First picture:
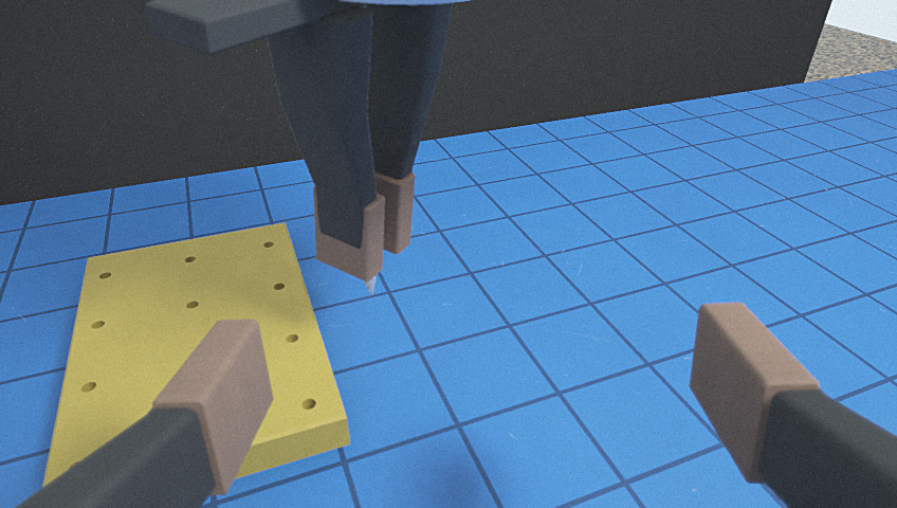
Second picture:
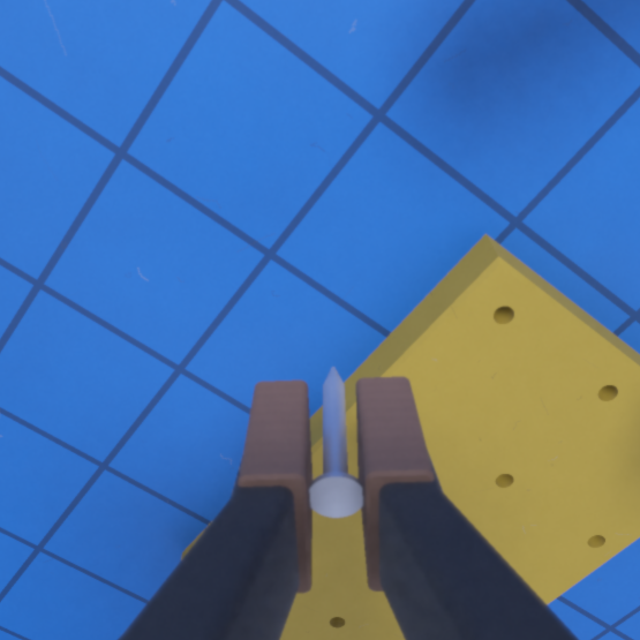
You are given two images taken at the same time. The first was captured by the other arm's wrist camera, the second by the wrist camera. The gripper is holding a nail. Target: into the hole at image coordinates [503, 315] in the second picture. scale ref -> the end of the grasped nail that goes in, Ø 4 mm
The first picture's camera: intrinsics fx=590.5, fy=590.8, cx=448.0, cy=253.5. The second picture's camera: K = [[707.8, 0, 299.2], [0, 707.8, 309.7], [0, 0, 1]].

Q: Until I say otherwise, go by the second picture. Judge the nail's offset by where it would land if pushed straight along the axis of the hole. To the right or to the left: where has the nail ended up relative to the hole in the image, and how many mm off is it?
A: To the left, 36.0 mm
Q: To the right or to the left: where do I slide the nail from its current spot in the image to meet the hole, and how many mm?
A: To the right, 36.0 mm
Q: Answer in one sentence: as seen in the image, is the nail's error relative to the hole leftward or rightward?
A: Its error is leftward.
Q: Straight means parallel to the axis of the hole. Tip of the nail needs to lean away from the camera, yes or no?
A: Yes
